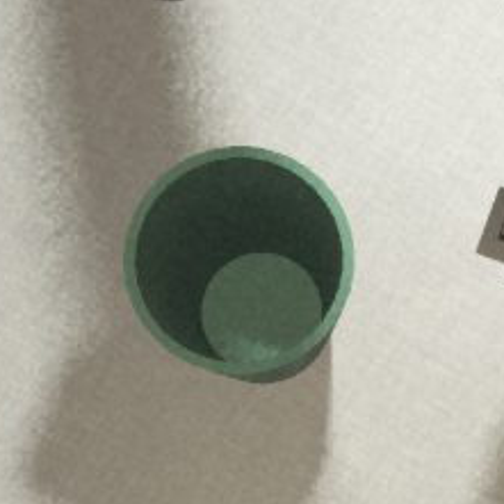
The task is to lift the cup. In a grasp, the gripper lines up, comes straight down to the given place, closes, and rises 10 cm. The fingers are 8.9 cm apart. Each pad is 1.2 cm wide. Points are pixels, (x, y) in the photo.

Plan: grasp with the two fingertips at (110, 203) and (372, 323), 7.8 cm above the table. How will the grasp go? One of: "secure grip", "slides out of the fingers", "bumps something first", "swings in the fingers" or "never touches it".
secure grip
